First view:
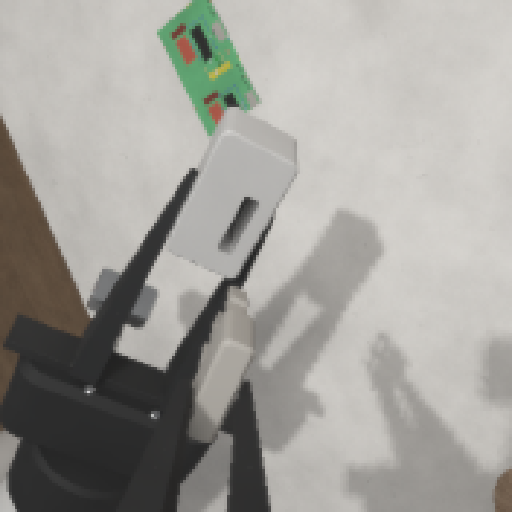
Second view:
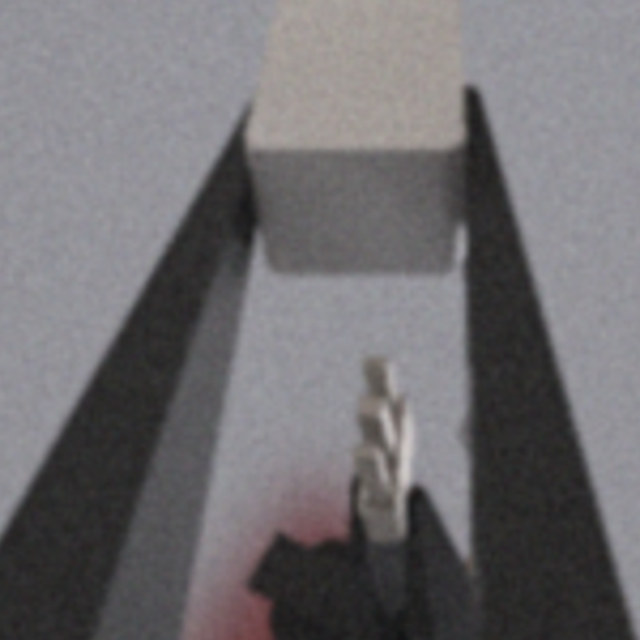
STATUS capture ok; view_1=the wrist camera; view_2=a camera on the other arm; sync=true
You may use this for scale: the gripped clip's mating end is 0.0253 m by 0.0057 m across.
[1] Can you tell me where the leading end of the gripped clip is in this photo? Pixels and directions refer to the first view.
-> [224, 321]
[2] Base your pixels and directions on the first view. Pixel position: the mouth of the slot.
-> [238, 226]
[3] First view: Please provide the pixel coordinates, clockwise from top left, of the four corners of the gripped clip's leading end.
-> [230, 285], [248, 292], [219, 355], [201, 348]
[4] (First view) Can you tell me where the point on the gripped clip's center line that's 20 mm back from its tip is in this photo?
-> [221, 349]
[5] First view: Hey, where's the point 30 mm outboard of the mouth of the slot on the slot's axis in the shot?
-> [233, 265]
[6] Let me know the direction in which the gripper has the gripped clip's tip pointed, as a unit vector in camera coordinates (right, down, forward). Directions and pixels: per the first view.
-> [-0.01, -0.45, 0.89]
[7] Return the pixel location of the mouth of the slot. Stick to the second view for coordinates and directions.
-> [337, 176]
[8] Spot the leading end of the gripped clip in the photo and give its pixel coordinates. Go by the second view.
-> [370, 404]
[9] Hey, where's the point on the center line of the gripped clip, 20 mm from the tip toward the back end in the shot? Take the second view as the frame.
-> [380, 441]
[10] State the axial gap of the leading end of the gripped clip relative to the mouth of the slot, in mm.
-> 71
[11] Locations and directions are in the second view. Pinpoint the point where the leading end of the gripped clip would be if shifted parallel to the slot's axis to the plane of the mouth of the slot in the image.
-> [354, 161]
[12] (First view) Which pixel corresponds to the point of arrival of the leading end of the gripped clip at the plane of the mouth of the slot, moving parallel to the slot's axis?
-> [236, 215]
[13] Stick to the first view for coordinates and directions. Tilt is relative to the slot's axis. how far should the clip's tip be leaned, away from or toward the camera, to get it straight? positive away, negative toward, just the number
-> -12°
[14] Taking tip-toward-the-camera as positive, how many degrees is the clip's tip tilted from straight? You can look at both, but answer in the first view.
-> -12 degrees
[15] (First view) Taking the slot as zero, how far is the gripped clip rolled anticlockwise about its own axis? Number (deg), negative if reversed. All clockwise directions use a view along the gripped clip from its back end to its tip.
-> +4
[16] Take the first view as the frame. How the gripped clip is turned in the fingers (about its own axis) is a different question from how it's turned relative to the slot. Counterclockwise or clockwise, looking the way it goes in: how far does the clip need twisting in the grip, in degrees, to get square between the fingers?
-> counterclockwise, 23 degrees
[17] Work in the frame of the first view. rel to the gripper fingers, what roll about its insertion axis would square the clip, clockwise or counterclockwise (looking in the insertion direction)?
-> counterclockwise
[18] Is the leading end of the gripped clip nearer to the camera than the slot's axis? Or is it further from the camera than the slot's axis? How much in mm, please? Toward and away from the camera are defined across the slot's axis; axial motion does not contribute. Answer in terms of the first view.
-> 5 mm nearer
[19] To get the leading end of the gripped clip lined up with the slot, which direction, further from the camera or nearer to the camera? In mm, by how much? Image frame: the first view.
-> 5 mm further
